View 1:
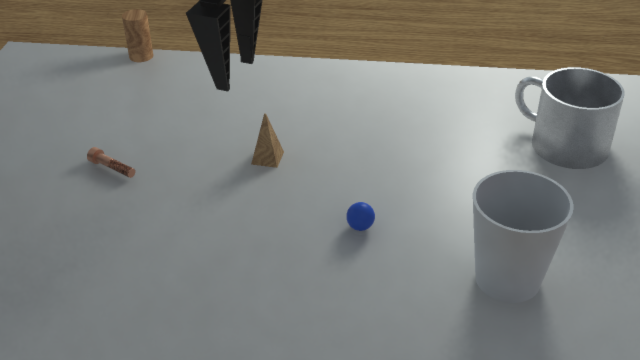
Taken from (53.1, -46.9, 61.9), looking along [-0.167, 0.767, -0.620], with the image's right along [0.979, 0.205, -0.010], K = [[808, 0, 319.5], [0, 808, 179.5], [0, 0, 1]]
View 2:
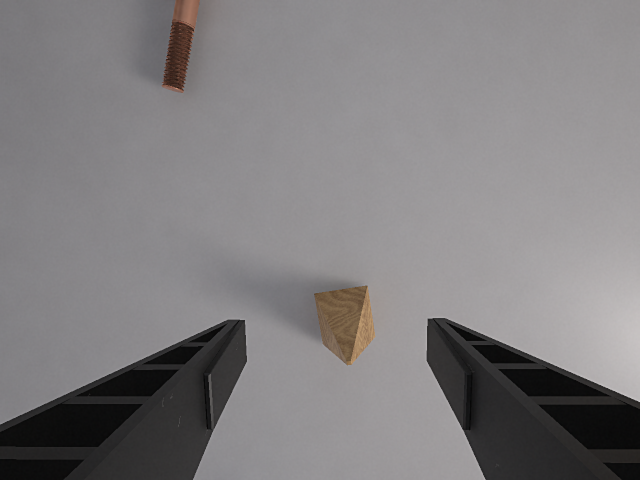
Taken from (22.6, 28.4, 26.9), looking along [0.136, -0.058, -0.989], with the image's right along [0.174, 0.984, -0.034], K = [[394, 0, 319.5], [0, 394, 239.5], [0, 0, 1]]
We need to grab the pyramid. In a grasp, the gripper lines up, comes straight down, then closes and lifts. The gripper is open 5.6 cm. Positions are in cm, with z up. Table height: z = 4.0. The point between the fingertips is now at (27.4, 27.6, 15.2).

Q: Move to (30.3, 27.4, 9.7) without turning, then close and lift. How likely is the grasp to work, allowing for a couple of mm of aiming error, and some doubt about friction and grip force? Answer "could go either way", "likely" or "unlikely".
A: likely

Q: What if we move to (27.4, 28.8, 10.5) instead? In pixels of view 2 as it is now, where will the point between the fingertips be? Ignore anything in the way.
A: (361, 293)

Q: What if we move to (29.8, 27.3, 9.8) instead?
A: (337, 343)

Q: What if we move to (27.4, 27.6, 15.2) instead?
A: (335, 340)

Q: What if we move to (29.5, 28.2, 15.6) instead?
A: (366, 407)
